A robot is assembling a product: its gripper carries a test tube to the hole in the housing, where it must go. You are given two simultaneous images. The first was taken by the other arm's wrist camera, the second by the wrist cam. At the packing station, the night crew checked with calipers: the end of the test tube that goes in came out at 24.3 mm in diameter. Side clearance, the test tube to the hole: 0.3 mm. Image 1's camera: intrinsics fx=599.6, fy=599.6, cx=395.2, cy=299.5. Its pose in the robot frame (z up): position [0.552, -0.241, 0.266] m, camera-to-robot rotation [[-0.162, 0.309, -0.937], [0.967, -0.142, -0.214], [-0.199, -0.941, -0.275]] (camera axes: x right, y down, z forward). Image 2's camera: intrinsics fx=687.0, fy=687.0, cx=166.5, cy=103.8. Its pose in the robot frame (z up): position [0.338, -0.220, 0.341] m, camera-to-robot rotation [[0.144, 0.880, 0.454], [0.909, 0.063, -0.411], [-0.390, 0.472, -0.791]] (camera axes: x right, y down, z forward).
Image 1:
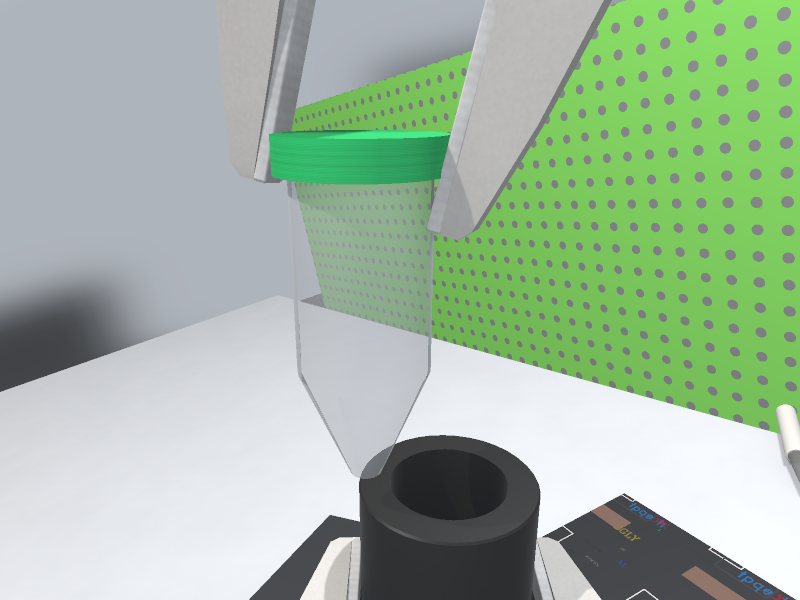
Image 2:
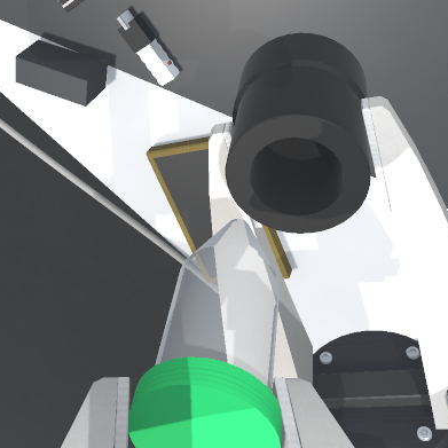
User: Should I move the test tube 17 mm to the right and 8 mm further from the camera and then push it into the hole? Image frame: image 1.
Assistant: Yes. It's already straight, so go ahead.
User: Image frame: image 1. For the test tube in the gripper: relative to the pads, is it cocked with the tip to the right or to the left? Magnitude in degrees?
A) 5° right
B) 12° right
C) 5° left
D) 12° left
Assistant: B
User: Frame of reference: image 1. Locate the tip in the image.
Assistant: (366, 469)
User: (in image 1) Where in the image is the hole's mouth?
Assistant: (448, 481)
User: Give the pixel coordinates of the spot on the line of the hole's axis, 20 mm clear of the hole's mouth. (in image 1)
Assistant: (451, 396)
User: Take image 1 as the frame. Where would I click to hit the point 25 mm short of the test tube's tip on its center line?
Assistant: (364, 351)
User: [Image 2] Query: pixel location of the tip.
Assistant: (238, 227)
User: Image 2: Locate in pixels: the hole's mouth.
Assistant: (296, 177)
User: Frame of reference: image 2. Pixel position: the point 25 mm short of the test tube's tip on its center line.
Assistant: (227, 294)
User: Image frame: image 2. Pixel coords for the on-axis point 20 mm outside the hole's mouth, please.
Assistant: (293, 224)
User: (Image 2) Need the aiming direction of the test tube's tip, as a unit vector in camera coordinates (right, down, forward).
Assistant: [0.20, -0.47, 0.86]
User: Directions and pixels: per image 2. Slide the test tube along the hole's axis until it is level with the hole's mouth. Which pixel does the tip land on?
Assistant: (241, 209)
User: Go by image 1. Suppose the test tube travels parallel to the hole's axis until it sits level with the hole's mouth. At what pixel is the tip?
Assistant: (366, 504)
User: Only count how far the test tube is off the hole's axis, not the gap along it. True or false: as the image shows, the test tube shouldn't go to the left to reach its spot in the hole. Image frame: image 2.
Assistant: True
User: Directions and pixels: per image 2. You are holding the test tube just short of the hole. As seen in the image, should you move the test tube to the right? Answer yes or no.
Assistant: Yes
